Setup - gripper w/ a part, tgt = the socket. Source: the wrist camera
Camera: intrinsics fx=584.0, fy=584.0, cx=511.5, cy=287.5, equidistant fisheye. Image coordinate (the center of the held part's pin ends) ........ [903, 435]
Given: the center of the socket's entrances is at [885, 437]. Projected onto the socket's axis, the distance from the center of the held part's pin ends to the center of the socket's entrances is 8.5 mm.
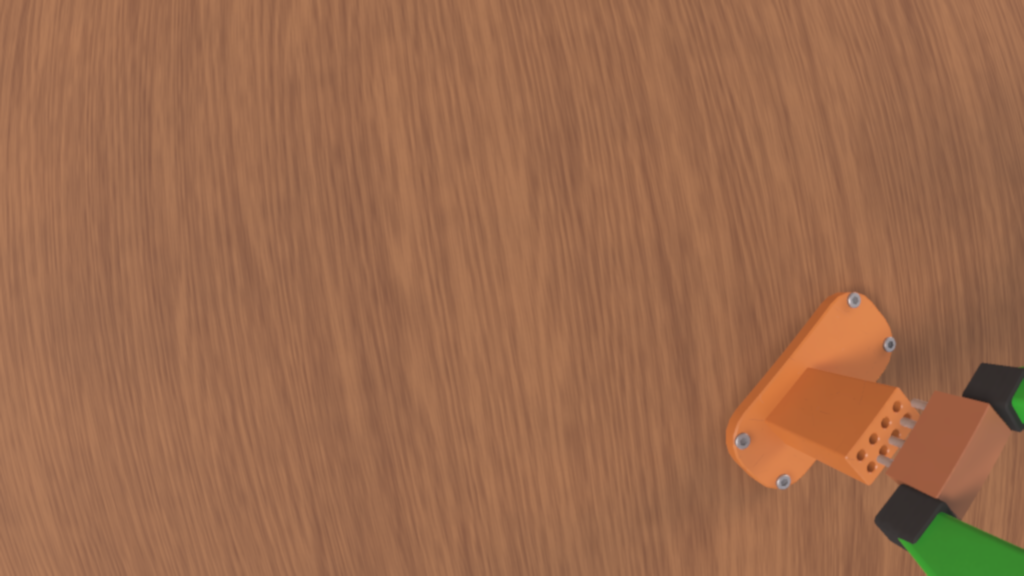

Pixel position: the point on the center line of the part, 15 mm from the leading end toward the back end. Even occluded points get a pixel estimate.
[943, 451]

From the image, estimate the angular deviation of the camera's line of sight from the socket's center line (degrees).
41

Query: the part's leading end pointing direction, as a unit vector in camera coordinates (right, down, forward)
[-0.02, -0.01, 1.00]

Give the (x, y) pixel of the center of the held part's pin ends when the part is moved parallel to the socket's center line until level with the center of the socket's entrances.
[882, 428]

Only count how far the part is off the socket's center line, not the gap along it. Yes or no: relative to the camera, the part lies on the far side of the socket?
No

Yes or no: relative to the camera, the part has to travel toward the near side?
No

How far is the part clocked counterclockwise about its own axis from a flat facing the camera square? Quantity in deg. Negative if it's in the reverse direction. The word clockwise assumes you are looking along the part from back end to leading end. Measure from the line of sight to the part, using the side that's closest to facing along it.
-15

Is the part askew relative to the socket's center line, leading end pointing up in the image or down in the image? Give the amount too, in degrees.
1° up

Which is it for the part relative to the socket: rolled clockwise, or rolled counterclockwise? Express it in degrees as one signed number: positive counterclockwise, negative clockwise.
7

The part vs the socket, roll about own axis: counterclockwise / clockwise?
Counterclockwise

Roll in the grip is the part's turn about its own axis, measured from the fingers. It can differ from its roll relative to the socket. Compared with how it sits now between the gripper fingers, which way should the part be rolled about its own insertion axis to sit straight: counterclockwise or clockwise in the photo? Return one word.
clockwise
